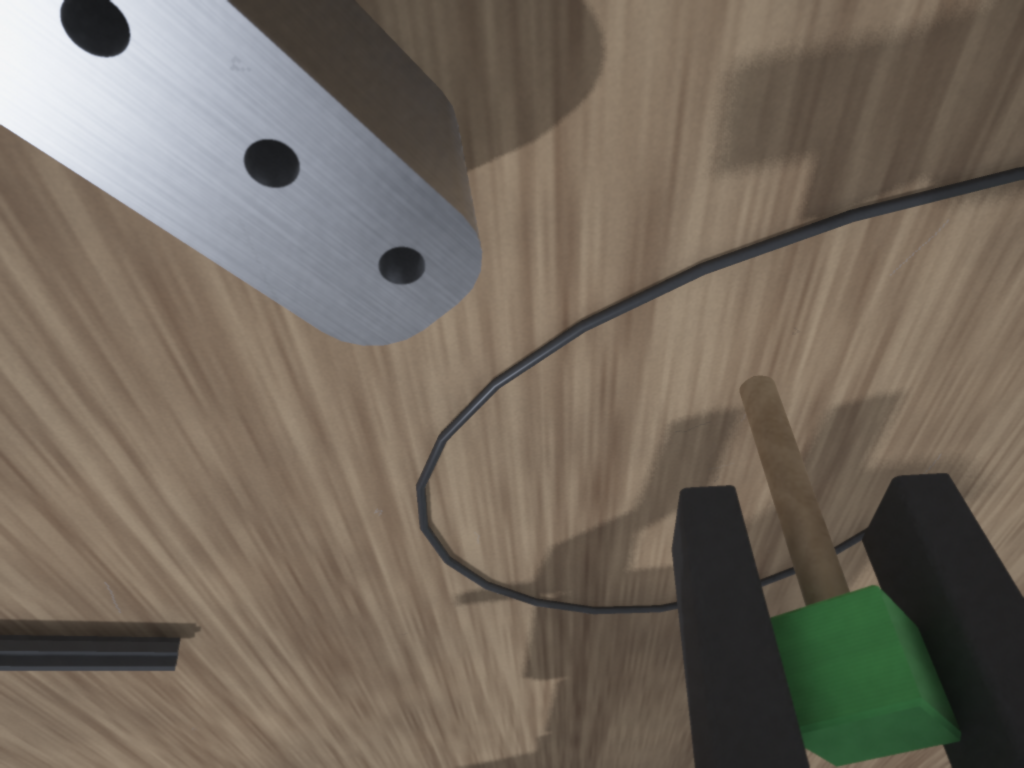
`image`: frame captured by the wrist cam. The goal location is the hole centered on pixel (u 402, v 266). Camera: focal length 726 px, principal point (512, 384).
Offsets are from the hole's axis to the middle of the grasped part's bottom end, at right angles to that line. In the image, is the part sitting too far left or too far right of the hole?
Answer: Right

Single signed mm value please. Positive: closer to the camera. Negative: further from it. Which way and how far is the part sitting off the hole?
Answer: -39.6

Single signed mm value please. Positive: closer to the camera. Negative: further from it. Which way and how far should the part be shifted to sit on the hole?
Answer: 39.6

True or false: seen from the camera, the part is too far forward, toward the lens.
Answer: False

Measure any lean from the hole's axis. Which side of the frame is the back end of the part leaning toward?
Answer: Left

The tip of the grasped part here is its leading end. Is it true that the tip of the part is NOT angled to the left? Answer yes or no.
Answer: yes
